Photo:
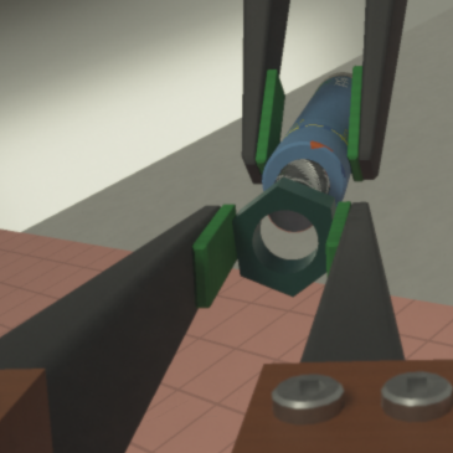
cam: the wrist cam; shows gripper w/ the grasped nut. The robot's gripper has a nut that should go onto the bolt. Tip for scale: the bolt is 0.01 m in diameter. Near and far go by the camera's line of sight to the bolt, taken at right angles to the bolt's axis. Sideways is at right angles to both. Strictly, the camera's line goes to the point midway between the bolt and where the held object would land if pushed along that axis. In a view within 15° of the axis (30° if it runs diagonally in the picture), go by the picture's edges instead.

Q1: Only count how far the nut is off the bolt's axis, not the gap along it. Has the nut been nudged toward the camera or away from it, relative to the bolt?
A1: Away from it
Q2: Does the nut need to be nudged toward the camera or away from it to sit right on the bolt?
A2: Toward it
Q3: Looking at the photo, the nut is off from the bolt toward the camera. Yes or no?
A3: No
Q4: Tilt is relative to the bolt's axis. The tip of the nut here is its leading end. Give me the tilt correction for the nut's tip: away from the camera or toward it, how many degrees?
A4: Toward the camera, 2°
